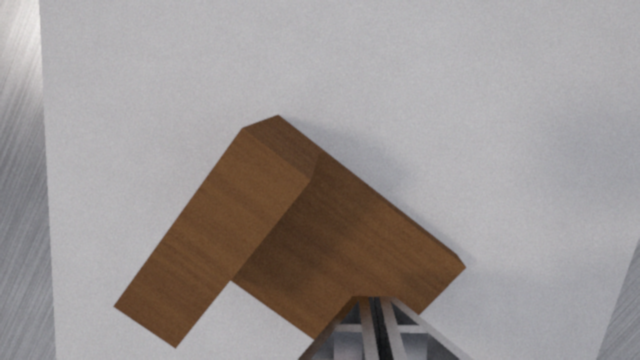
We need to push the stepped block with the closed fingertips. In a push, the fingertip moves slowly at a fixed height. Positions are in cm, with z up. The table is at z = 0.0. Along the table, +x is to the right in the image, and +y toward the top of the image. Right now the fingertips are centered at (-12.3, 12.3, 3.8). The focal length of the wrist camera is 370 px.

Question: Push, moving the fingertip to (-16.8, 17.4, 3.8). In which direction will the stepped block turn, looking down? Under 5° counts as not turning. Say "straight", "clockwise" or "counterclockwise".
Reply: counterclockwise

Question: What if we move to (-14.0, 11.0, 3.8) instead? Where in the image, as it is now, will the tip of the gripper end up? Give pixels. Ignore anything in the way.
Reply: (315, 348)

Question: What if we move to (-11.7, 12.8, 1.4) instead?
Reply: (382, 263)

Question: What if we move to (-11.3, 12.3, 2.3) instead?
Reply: (396, 287)

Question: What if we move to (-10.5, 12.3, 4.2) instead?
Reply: (435, 323)
